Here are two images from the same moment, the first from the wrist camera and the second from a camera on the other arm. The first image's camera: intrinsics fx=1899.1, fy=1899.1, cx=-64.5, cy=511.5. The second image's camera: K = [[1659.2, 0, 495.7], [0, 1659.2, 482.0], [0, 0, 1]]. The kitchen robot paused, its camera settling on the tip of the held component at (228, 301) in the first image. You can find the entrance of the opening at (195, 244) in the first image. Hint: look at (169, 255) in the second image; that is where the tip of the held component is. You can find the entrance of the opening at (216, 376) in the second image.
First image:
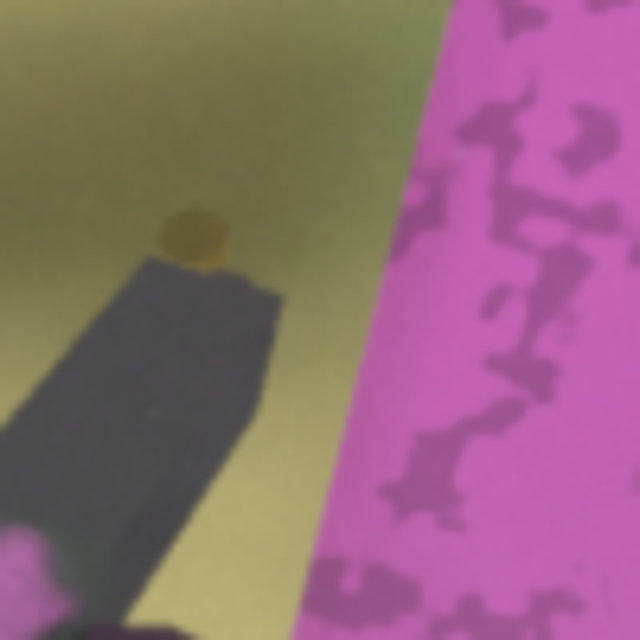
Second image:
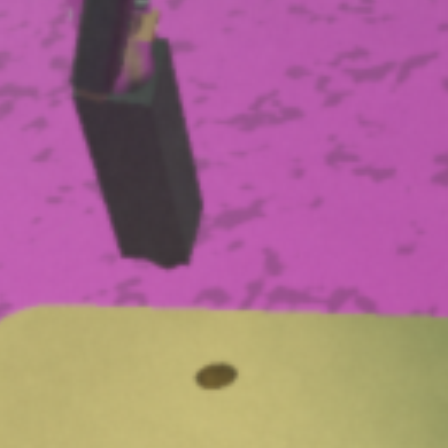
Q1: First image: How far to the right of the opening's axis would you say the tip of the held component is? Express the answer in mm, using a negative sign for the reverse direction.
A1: 1.3
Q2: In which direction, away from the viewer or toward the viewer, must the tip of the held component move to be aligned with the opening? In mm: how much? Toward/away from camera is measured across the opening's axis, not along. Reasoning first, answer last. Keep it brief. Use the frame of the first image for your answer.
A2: The first image: tip at (228, 301), opening at (195, 244)
The second image: tip at (169, 255), opening at (216, 376)
Let g be the gap along the axis, d the offset away from the first image's camera, and s the offset to the right in the first image
s ≈ 1.3 mm
In the first image it looks 4.0 mm out along the axis: 0.32 g + 0.95 d - 0.01 s = 4.0
In the second image it looks 15.7 mm out along the axis: 0.79 g + 0.02 d + 0.62 s = 15.7
Solving: g = 18.9 mm, d = -2.1 mm
Answer: away, 2.1 mm
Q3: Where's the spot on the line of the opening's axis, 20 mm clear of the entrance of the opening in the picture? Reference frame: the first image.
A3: (218, 344)
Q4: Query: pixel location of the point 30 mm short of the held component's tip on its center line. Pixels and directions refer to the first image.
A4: (58, 531)
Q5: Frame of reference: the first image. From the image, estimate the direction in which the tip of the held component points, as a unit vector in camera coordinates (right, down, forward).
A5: [0.41, -0.48, 0.77]
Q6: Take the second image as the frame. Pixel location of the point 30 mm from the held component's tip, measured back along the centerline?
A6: (129, 100)
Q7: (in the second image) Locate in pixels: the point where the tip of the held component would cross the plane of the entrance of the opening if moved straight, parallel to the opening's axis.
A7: (197, 374)
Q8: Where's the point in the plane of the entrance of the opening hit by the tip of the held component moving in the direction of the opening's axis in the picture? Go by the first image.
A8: (204, 211)
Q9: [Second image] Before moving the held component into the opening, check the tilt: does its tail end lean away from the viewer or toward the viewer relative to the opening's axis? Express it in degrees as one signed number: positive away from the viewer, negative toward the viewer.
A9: -22
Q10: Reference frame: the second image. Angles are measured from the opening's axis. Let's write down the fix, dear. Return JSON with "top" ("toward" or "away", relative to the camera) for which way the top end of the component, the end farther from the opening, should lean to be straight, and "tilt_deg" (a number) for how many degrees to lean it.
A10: {"top": "away", "tilt_deg": 22}
